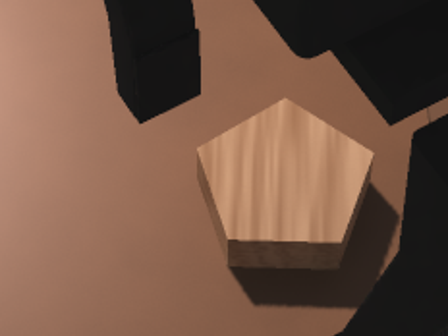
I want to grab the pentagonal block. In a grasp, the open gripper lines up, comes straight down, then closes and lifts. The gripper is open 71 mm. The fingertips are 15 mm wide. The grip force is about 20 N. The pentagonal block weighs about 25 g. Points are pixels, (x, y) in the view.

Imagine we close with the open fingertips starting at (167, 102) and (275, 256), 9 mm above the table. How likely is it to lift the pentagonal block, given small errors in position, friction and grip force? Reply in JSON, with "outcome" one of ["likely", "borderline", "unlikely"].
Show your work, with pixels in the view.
Way in: a finger hits the pentagonal block at (283, 241).
Answer: {"outcome": "unlikely"}
